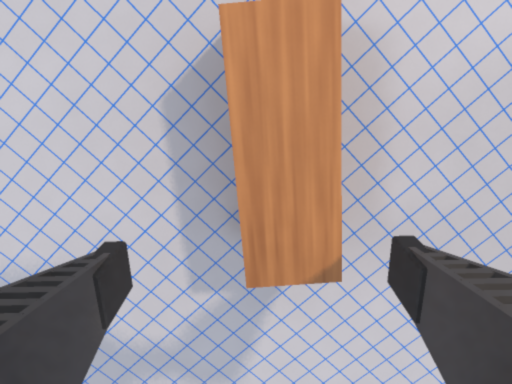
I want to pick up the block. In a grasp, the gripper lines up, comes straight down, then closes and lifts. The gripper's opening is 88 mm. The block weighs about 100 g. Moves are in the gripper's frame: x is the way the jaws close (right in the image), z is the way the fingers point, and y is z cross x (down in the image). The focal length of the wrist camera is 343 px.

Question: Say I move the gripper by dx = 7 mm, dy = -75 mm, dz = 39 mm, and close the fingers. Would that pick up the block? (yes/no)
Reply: yes

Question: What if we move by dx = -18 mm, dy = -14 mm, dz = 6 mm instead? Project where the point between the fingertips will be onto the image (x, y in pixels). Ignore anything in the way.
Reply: (207, 217)

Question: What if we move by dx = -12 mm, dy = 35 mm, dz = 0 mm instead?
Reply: (228, 347)
